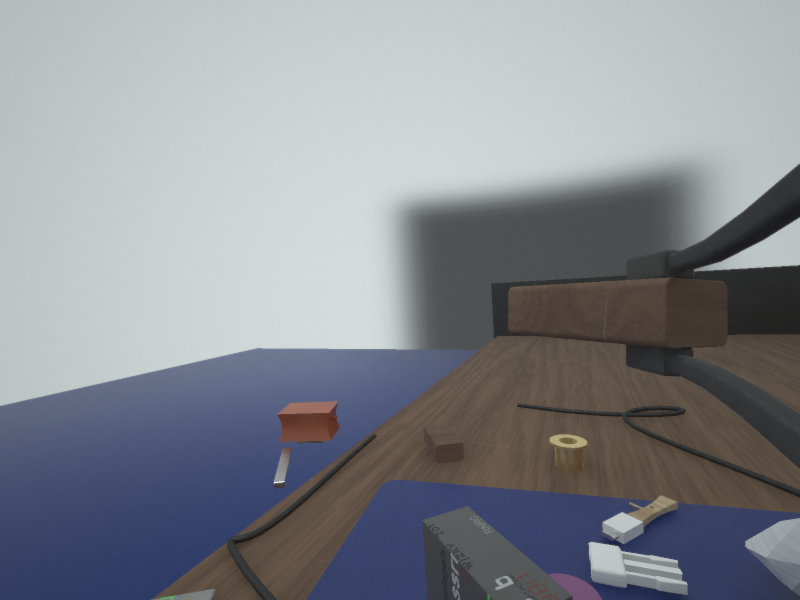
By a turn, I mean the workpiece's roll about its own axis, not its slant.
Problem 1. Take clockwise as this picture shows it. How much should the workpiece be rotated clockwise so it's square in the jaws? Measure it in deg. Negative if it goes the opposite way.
0
